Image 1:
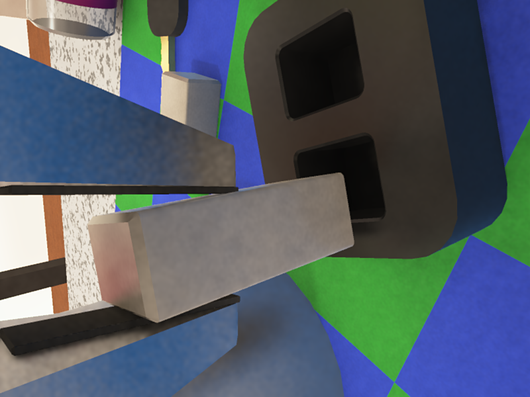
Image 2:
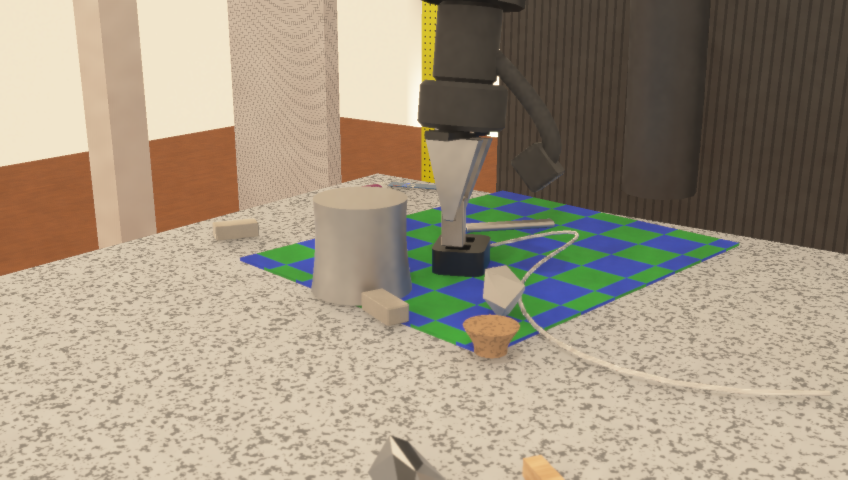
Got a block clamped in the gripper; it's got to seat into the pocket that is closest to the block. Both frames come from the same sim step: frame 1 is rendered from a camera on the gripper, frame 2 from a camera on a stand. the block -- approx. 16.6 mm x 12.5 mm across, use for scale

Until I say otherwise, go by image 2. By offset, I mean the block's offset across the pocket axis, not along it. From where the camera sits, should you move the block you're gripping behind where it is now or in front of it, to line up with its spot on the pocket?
Behind
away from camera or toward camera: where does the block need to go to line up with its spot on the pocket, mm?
away from camera, 4 mm
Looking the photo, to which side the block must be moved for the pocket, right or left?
Right
